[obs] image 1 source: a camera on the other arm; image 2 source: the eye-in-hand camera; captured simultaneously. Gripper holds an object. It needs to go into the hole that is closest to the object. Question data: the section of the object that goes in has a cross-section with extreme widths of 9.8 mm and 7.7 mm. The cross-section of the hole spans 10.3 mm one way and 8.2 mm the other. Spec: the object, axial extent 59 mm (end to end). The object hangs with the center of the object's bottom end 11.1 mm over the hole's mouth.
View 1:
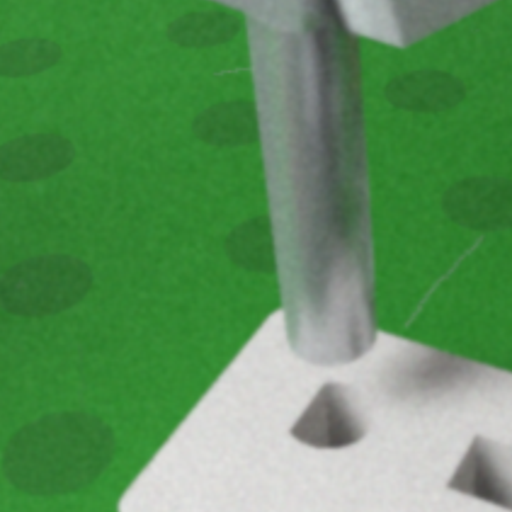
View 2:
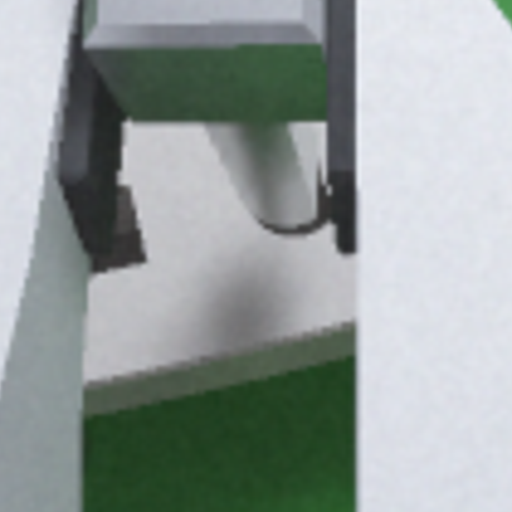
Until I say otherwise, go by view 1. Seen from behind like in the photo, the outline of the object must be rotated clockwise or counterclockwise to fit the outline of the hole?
counterclockwise
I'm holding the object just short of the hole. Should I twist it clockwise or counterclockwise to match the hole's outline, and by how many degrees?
Counterclockwise, 13 degrees.
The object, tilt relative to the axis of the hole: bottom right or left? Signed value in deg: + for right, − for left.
1
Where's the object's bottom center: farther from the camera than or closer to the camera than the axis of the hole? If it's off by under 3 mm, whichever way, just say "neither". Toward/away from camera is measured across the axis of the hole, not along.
neither
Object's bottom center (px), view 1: (331, 333)
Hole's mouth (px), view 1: (330, 415)
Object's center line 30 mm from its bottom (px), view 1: (309, 93)
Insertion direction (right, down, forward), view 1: [0.04, 0.76, 0.65]
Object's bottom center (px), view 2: (286, 175)
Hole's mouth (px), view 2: (293, 186)
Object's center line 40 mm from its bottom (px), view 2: (236, 35)
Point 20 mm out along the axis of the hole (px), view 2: (273, 136)
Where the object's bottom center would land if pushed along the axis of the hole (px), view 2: (296, 200)
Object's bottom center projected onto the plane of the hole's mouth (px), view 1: (337, 406)
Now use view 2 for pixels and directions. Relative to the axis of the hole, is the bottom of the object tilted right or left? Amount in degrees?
0 deg
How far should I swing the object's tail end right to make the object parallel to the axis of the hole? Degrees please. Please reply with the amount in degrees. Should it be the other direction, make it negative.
0
